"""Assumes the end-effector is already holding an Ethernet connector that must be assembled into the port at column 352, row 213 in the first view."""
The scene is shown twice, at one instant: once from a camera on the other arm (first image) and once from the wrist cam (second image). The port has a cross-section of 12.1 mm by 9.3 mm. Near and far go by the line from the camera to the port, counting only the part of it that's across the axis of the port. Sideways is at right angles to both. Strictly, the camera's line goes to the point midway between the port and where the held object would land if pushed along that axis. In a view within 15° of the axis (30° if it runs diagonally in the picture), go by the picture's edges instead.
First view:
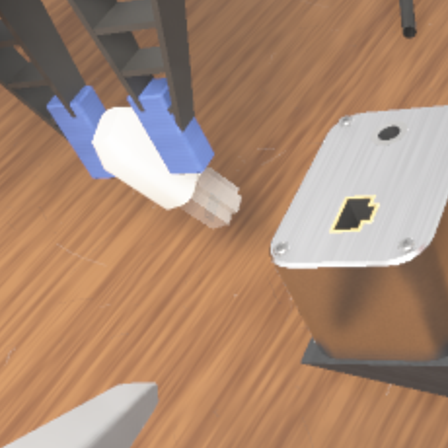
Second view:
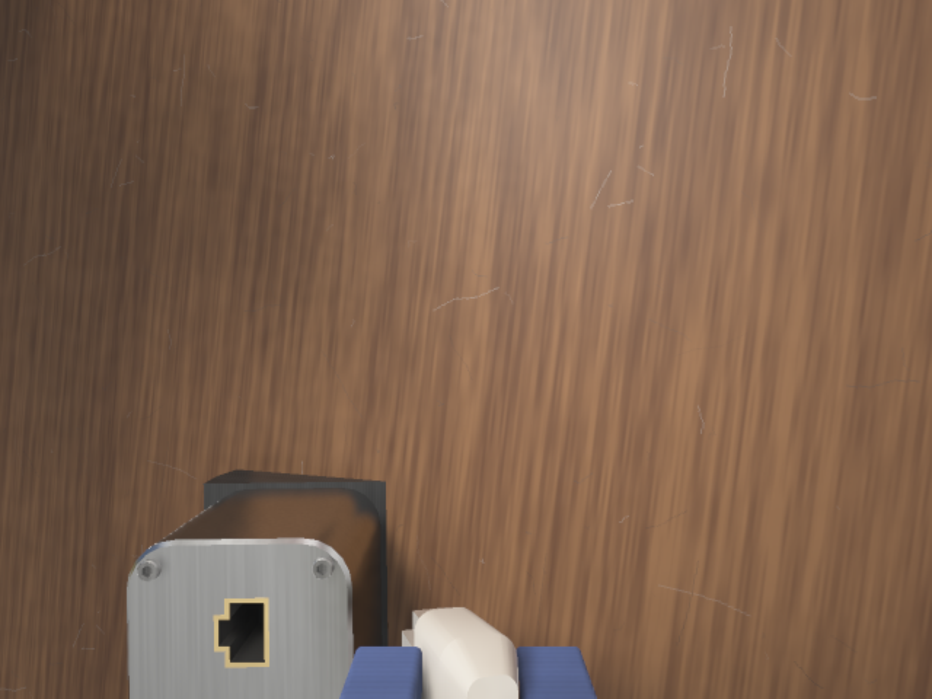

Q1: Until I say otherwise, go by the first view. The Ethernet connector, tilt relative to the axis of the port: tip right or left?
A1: right
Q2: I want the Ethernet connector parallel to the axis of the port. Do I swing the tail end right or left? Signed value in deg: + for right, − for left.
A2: +22
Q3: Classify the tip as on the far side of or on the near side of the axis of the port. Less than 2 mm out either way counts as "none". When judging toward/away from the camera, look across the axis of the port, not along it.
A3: far side
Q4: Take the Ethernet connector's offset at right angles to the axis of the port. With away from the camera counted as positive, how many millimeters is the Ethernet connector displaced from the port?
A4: 22.8 mm
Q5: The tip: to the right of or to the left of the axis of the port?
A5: left
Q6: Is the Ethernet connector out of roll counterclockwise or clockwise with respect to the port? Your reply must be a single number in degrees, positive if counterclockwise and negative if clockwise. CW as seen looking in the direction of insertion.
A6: -1
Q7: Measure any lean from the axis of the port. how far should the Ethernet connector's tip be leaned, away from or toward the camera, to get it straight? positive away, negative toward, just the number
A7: -3°
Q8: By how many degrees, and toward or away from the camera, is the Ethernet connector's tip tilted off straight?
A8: 3 degrees, away from the camera.
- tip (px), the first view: [226, 208]
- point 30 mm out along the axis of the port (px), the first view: [311, 121]
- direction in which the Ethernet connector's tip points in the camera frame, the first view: [0.58, 0.46, 0.67]
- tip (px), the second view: [429, 641]
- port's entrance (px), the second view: [246, 632]
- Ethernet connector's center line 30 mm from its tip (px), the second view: [470, 692]
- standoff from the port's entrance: 3.5 mm
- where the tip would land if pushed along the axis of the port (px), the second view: [430, 631]
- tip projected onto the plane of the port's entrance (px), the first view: [231, 218]
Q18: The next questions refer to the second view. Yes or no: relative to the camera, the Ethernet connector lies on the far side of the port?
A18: No
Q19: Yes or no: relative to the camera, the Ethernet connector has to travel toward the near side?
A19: No
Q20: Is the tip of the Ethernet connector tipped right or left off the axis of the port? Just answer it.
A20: left
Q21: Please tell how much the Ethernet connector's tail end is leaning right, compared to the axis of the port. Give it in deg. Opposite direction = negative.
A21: +8
